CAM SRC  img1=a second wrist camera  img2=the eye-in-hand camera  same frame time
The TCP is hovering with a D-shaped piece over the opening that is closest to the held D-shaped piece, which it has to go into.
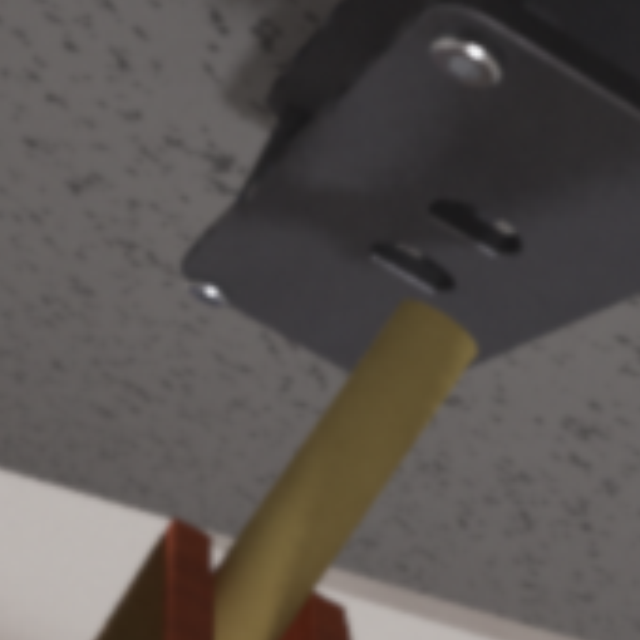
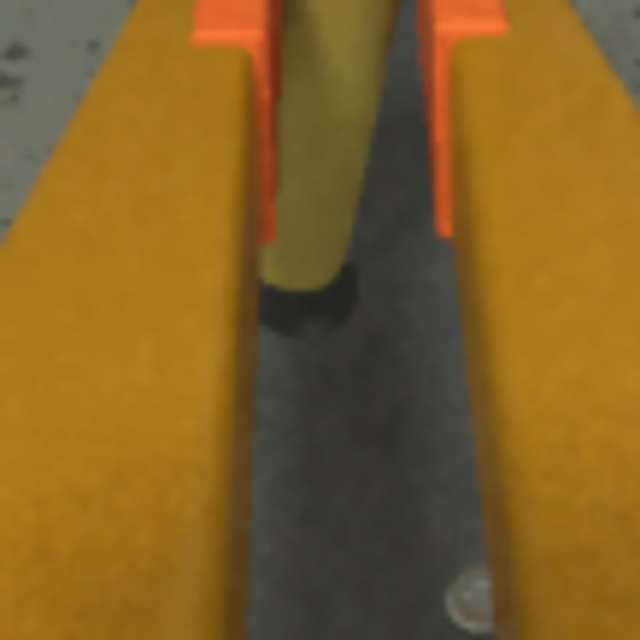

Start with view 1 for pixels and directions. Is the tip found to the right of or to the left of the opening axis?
Right
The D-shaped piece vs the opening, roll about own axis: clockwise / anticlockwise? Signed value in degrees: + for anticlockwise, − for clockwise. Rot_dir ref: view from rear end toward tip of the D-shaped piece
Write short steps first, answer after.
Across its tip, its midline runs from [403, 300] to [473, 355]
Matched to the opening, that would run from [403, 300] to [473, 355]
So it's rolled about 0°
=> 0
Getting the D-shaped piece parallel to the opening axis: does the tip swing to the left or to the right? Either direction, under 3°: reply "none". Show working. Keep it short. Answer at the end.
Tip at [438, 328]
30 mm back along its center line: [284, 550]
If it were straight, that would be at [321, 571]
The difference has a component of 42.8 px to the left
At about 9.41 px/mm, that's 42.8 / 9.41 = 4.5 mm
Its rear end leans asin(4.5 / 30) = 9° that way, so its tip points to the right
=> Left
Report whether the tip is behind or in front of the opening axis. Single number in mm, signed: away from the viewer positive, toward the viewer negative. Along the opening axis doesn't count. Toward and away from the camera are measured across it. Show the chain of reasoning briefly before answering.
View 1: tip at [438, 328], opening at [474, 229]
View 2: tip at [294, 247], opening at [302, 287]
Let g be the gap along the axis, d the offset away from view 1's camera, and s the offset to the right in view 1
s ≈ 1.2 mm
In view 1 it looks 11.2 mm out along the axis: 0.92 g + 0.38 d = 11.2
In view 2 it looks 3.9 mm out along the axis: 0.52 g + 0.84 d - 0.16 s = 3.9
Solving: g = 13.7 mm, d = -3.6 mm
=> -3.6
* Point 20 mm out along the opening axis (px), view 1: [400, 383]
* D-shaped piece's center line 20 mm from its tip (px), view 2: [318, 118]
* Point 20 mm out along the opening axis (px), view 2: [294, 177]
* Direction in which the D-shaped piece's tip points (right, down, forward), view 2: [-0.14, 0.72, 0.68]
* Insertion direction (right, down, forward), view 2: [0.00, 0.69, 0.73]
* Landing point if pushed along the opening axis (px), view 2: [300, 318]
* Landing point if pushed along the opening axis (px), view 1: [489, 222]
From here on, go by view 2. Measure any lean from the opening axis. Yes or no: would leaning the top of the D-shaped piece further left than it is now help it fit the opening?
yes
